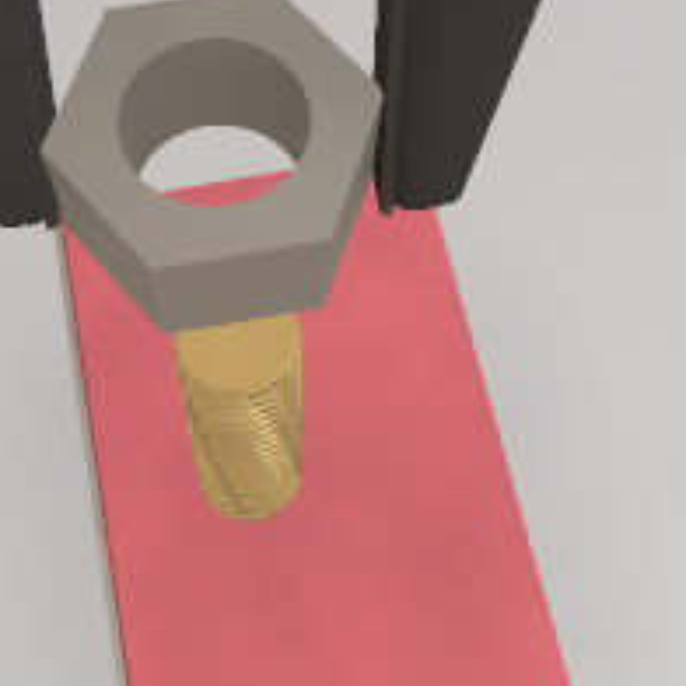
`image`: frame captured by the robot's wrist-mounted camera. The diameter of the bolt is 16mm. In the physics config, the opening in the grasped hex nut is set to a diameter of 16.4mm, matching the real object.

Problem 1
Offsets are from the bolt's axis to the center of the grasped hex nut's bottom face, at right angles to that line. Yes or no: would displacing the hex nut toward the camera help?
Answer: No
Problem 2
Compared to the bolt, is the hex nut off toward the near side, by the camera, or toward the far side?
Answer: Toward the near side, 4 mm.
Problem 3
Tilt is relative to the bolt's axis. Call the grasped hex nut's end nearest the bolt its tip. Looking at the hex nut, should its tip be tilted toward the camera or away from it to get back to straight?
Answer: toward
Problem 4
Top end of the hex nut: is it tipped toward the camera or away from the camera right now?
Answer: toward
